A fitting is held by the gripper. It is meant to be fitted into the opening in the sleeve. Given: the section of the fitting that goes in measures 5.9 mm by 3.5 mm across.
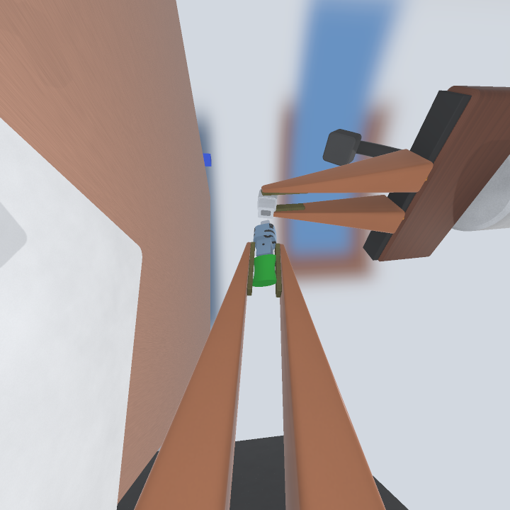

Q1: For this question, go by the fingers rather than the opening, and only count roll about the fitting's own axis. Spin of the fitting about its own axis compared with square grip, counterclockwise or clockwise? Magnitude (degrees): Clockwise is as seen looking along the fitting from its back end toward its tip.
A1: Unclear from this view: somewhere between 12° counterclockwise and 43° counterclockwise. I'd look again from closer, or from another side.
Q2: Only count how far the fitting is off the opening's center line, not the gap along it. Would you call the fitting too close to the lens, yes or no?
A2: No
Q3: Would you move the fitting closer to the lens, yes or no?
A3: Yes
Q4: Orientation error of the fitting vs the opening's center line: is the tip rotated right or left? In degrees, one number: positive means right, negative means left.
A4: -4
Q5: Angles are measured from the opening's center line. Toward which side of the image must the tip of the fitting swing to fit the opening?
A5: Right
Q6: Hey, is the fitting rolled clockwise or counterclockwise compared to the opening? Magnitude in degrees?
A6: Hard to tell from this view: somewhere between 8° clockwise and 24° counterclockwise. I'd look again from closer, or from another side.
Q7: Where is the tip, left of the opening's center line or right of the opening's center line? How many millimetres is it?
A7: 1 mm right
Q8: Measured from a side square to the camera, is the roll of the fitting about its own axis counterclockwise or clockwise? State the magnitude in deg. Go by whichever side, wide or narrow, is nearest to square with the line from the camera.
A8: Can't tell exactly from this view: somewhere between 12° clockwise and 20° counterclockwise. I'd look again from closer, or from another side.
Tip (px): (265, 222)
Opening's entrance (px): (265, 213)
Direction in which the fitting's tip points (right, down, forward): [0.05, -0.70, 0.72]
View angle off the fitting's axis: 36°
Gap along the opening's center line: 6 mm
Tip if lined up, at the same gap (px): (265, 217)
